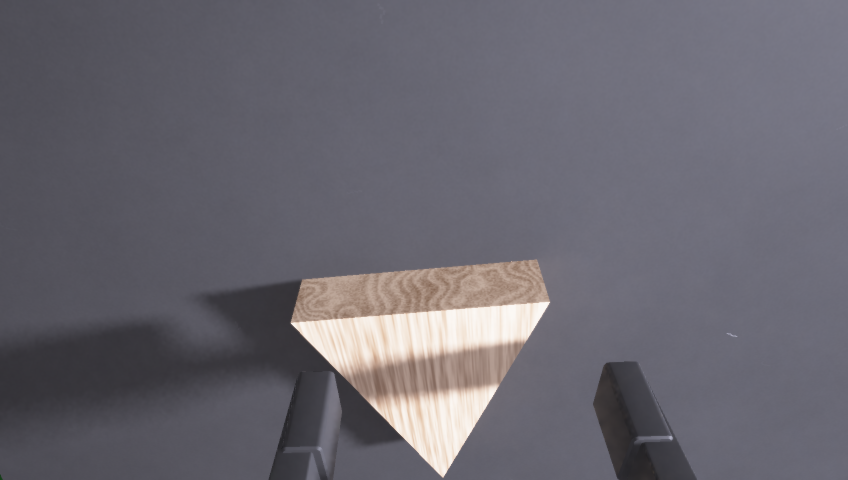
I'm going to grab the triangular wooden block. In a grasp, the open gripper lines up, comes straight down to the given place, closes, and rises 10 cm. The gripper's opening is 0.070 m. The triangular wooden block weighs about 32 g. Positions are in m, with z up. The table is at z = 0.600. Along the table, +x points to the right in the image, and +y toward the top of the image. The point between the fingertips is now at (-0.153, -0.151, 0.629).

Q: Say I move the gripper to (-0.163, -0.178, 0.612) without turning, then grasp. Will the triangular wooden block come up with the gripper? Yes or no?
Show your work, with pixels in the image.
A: Open fingertips: (322, 399) and (535, 392)
Their height above the table: 0.012 m
Way in: clear.
The fingers overlap it by 0.006 m from their tips.
Width at the pads: 0.039 m
Once gripped, the pads press on it about 20° from head-on.
Weight: about 32 g
Center of mass: (427, 356), 0.015 m horizontally from the middle of where it's gripped
The pads can hold that.
Answer: Yes
